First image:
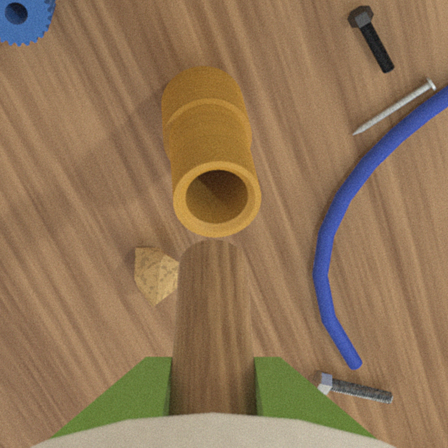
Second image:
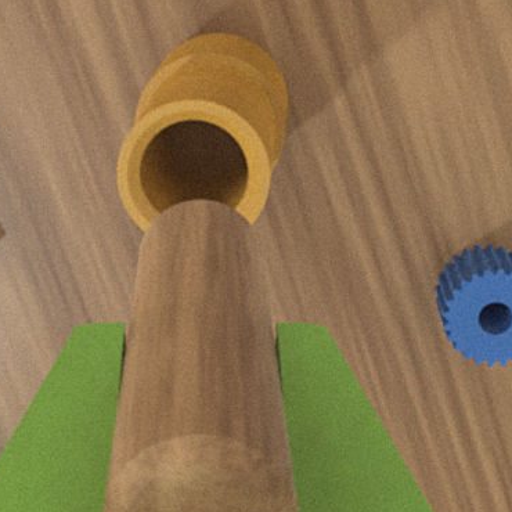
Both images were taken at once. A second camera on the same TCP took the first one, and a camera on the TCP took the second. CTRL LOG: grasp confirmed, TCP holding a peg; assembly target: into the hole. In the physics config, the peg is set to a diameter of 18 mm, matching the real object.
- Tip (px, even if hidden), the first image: [213, 264]
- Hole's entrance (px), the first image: [217, 200]
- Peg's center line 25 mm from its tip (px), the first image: [213, 324]
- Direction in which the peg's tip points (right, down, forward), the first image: [0.00, -0.50, 0.87]
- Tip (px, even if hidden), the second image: [200, 254]
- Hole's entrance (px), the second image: [193, 176]
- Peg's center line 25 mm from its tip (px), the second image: [200, 315]
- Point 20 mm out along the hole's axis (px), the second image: [182, 205]
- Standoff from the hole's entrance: 36.8 mm
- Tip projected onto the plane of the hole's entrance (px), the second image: [216, 192]
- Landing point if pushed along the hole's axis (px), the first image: [203, 192]
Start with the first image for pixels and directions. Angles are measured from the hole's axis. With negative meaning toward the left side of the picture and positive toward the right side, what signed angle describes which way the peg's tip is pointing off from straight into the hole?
+4.2°
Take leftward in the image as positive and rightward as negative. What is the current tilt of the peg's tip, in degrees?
-4.2°
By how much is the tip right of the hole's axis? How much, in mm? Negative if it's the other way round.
-3.8
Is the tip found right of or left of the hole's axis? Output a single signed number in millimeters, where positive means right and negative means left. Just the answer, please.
-3.8
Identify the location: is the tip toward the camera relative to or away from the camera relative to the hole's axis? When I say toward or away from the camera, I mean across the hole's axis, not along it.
Toward
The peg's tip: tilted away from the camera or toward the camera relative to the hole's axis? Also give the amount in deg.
Away, 1.8 deg
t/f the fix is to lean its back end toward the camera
false
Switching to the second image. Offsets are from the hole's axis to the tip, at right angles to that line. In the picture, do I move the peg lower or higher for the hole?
Move it higher in the picture.
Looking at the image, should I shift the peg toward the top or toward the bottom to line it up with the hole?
Shift it toward the top of the image.
